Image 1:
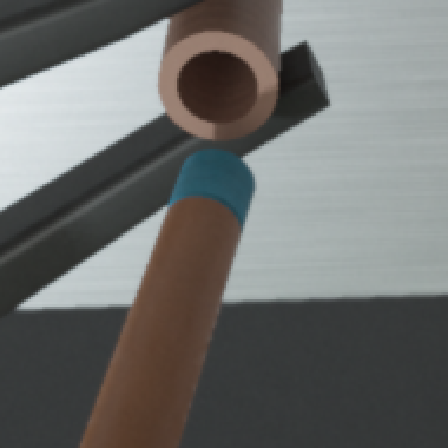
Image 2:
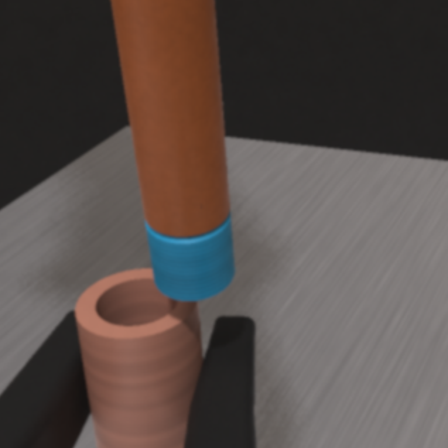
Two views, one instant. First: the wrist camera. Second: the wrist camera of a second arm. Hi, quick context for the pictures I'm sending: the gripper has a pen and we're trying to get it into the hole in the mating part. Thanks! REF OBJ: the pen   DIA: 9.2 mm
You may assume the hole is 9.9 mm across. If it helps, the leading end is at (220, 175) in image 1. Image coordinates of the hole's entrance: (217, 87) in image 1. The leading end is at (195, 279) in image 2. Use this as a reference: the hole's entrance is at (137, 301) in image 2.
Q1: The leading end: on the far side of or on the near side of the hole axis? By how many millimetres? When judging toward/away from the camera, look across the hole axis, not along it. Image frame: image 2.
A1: 5.4 mm to the near side
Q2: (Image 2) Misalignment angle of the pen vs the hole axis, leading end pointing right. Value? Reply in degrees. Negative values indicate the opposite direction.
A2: 2
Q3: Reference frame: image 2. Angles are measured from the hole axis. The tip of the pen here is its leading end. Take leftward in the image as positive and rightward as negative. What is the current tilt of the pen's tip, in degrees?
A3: -2°
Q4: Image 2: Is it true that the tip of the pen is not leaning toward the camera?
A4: Yes
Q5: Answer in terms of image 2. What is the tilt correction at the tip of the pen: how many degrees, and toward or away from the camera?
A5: 9° toward the camera
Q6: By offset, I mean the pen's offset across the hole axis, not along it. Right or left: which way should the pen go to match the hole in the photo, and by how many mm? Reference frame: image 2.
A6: Left, 6.9 mm
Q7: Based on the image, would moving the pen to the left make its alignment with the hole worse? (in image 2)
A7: No
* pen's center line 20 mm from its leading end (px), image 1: (184, 281)
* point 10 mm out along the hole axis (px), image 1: (212, 129)
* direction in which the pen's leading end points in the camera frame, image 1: [0.13, -0.71, 0.69]
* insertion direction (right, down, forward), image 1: [-0.01, -0.66, 0.75]
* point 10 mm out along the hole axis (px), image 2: (129, 231)
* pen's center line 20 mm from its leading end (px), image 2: (179, 136)
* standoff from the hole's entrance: 5.8 mm
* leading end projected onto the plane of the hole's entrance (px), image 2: (198, 319)
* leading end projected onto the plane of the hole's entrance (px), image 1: (222, 150)
